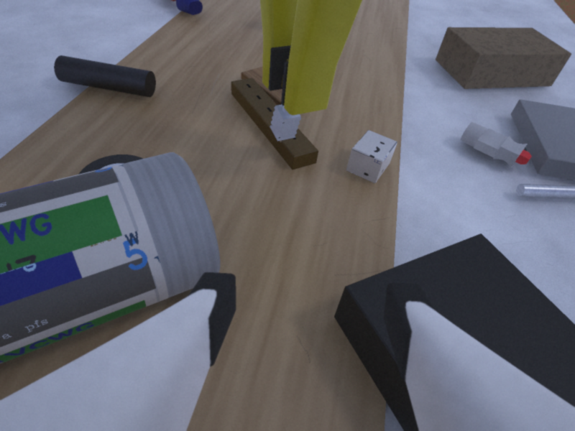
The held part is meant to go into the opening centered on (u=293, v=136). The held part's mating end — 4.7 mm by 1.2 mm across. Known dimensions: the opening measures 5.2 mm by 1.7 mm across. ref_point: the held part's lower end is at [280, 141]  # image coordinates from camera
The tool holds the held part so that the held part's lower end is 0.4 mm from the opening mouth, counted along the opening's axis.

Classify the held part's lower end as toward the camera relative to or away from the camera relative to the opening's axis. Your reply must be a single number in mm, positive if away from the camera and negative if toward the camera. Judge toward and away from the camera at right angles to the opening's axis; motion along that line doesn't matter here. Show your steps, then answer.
Leading end at [280, 141], opening at [293, 136]
Gap along the axis ≈ 0.4 mm
Pushed straight in, it lands at [280, 141]
Its miss has a component of 6.1 px toward the camera
Scale that way ≈ 0.91 px/mm
Offset = 6.1 / 0.91 = 6.7 mm
=> -6.7
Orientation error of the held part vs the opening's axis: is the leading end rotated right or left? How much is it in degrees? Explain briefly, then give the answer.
Leading end at [280, 141]
20 mm back along its center line: [286, 118]
If it were straight, that would be at [282, 113]
The difference has a component of 4.1 px right
At about 1.66 px/mm, that's 4.1 / 1.66 = 2.5 mm
Its top leans asin(2.5 / 20) = 7° that way, so its leading end points left
=> Left, 7°
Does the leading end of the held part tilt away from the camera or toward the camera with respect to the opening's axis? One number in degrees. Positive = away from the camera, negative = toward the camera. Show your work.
If it were straight, the held part would be seen about 54° from end-on
It's seen about 44° from end-on
Its top leans 54 - 44 = 10° toward the camera, so its leading end points away from the camera
=> +10
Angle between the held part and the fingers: 14°
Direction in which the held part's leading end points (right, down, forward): [-0.20, 0.51, 0.84]
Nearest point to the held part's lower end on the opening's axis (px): [293, 136]
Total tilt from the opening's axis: 13°
